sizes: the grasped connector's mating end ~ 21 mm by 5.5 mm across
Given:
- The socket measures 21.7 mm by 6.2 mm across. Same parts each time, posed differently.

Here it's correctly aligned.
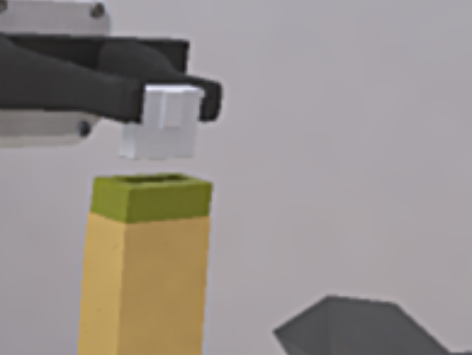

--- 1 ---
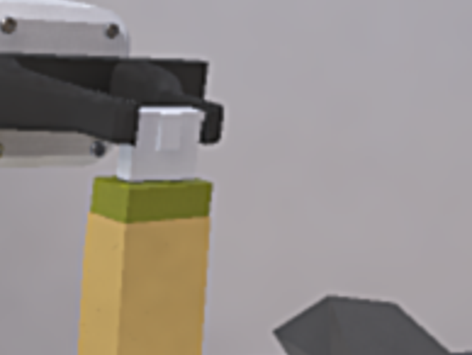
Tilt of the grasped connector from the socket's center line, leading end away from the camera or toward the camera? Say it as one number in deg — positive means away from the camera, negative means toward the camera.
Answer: 0
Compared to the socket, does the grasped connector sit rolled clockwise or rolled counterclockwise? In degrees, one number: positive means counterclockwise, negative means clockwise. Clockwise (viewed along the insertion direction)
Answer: -5
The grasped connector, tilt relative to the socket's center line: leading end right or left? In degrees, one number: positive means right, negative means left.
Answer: 0
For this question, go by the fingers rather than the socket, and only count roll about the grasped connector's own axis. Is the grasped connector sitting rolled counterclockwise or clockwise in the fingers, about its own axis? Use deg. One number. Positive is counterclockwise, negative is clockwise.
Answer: 0
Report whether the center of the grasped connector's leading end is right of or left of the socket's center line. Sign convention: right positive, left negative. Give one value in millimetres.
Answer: +0.3

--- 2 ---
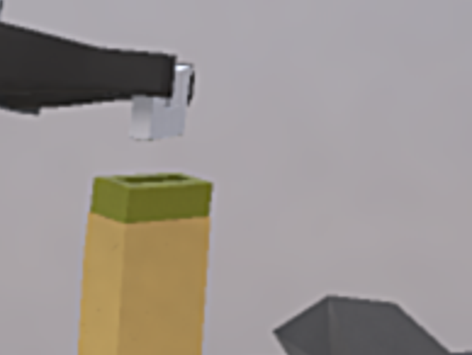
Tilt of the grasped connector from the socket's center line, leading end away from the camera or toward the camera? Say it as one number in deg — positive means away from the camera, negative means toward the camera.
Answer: -2
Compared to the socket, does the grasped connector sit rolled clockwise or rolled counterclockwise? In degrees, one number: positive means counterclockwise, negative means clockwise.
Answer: +23
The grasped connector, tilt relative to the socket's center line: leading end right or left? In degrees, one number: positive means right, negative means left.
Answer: 0
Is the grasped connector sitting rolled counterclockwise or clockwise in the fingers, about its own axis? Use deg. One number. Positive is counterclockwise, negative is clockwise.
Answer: -13
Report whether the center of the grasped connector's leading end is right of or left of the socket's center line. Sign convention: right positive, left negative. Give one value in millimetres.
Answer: -0.7

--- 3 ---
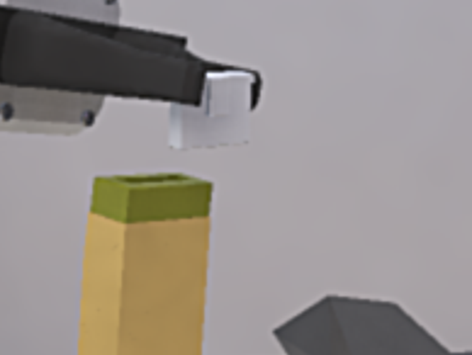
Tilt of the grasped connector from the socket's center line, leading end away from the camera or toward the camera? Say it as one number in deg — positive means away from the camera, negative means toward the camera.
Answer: +1
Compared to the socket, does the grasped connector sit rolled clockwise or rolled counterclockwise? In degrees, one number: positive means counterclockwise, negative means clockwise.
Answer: -9
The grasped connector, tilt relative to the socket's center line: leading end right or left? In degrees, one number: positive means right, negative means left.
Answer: +5
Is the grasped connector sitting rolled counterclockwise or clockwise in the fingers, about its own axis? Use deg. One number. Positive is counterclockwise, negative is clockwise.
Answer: -21
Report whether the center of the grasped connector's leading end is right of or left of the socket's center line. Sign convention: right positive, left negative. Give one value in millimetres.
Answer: +12.9

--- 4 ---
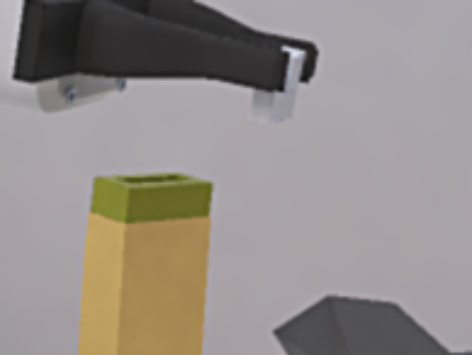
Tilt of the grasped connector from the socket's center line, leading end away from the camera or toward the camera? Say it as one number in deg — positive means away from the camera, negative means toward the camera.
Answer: +2
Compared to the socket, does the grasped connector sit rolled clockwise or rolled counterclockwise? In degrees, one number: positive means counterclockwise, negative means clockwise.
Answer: +26
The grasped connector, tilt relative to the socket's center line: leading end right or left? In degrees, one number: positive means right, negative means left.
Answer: -4
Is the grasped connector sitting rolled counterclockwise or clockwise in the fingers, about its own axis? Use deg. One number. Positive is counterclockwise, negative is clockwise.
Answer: 0
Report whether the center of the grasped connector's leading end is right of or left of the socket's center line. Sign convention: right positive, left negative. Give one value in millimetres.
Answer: +28.1

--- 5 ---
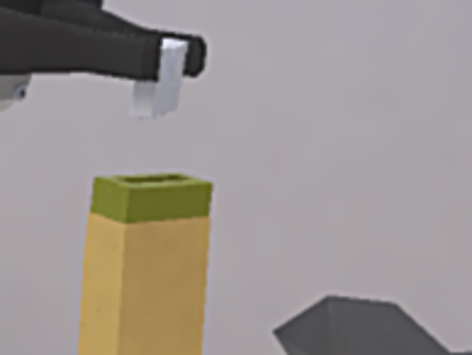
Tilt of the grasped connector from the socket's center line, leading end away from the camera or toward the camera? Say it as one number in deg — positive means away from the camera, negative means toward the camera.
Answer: +2
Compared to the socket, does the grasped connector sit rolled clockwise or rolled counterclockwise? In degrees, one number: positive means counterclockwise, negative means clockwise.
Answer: +29
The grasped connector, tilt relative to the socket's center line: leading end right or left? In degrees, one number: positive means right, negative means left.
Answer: -2
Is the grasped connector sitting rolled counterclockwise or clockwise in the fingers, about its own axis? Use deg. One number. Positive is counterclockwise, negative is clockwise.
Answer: +8
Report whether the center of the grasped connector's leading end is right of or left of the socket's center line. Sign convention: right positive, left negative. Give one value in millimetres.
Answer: -2.1
